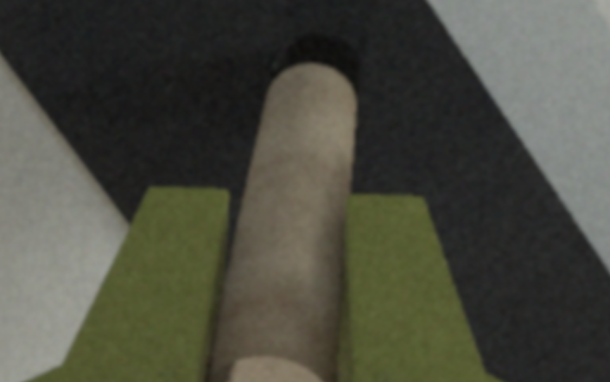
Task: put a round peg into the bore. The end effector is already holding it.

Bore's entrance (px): (314, 83)
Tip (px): (311, 104)
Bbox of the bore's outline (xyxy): [269, 39, 359, 127]
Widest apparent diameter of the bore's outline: 91 px
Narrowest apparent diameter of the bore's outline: 87 px
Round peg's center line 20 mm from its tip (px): (291, 236)
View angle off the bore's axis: 16°
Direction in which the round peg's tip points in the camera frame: [-0.02, -0.33, 0.94]
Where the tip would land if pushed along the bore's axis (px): (311, 91)
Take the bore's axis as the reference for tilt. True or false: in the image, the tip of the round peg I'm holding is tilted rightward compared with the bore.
True
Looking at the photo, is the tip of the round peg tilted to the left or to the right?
To the right.
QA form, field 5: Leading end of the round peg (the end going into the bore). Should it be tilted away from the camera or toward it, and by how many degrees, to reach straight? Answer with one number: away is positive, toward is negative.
12°
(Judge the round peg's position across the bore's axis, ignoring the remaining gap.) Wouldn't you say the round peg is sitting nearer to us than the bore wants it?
No
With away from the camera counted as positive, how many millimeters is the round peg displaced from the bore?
0.8 mm
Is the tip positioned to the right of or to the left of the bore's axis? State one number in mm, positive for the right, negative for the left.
-0.3
